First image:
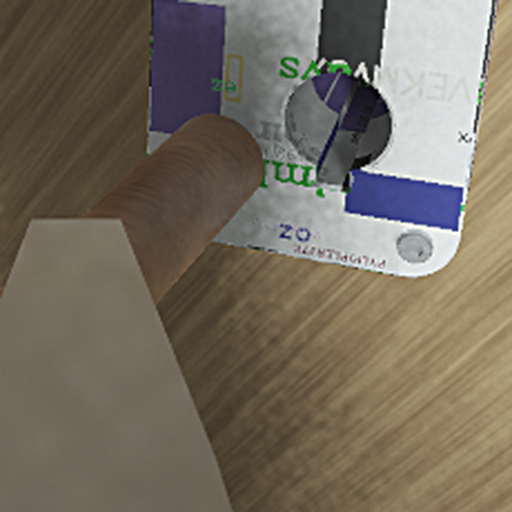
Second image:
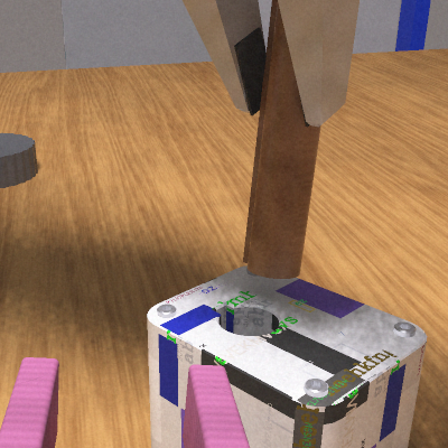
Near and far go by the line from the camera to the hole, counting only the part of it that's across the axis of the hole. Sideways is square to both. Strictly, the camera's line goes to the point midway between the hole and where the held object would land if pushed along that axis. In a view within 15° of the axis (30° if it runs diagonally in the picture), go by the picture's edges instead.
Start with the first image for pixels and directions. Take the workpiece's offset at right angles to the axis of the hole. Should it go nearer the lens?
Yes

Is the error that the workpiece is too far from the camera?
Yes

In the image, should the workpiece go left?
No

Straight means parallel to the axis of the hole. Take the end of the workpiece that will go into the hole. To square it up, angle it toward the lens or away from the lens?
Away from the lens

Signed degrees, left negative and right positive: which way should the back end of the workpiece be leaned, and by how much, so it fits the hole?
+7°

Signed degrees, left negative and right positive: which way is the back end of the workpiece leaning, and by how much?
-7°

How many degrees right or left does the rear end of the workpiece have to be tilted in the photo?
7° right.
